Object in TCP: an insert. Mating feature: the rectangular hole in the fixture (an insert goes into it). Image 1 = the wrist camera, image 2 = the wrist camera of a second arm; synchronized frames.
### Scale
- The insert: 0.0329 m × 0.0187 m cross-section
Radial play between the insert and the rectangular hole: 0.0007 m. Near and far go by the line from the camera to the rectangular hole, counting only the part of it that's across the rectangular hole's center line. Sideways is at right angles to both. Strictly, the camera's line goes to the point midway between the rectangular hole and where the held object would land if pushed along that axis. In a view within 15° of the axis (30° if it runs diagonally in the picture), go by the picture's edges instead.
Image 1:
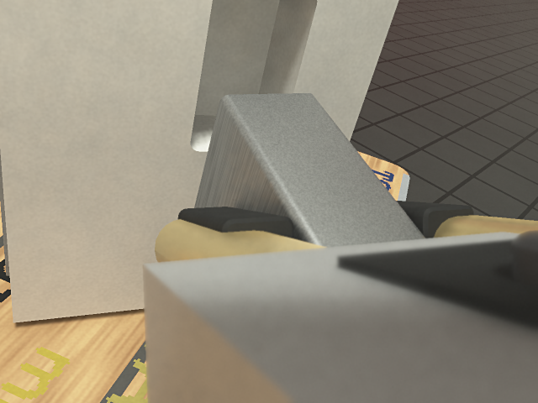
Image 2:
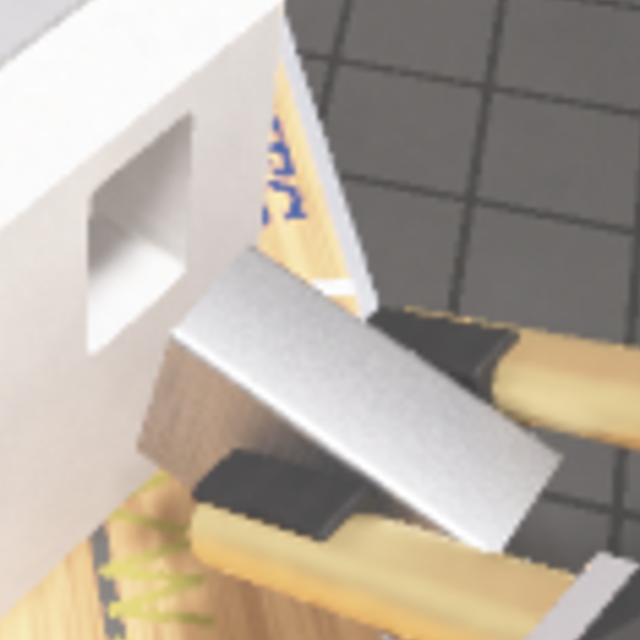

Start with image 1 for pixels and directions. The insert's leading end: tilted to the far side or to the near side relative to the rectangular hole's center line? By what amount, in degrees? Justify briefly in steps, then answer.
If it were straight, the insert would be seen about 38° from end-on
It's seen about 49° from end-on
Its tail end leans 49 - 38 = 11° to the far side, so its leading end points to the near side
So: Near side, 11°

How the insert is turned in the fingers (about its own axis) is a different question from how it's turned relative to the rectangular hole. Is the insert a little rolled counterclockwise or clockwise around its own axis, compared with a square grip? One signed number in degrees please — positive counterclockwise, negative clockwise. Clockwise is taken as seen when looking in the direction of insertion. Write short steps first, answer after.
Across its leading end, its midline runs from (203, 168) to (289, 161)
Square in the fingers, that would run from (203, 169) to (289, 160)
So it's rolled about 1° clockwise
So: -1

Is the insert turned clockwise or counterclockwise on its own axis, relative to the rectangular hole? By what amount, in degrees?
Counterclockwise, 1°

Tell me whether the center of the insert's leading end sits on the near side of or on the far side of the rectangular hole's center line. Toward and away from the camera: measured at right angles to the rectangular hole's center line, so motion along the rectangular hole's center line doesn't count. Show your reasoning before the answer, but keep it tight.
Image 1: leading end at (248, 164), rectangular hole at (251, 76)
Image 2: leading end at (191, 349), rectangular hole at (139, 236)
Let g be the gap along the axis, d the offset away from image 1's camera, and s the offset to the right in image 1
s ≈ -10.1 mm
In image 1 it looks 12.7 mm out along the axis: 0.5 g + 0.86 d + 0.08 s = 12.7
In image 2 it looks 14.2 mm out along the axis: 0.91 g + 0.4 d - 0.07 s = 14.2
Solving: g = 10.6 mm, d = 9.5 mm
So: Far side
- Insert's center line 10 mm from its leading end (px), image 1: (269, 200)
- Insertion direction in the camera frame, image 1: [-0.34, -0.58, 0.73]
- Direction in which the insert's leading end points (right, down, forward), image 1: [-0.40, -0.70, 0.59]
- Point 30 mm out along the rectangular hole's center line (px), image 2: (322, 365)
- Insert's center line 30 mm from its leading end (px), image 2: (384, 485)
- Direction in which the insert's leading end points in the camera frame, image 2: [-0.77, -0.52, 0.36]
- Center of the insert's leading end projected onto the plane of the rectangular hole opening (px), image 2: (131, 305)
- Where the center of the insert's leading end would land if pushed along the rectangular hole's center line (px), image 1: (232, 137)
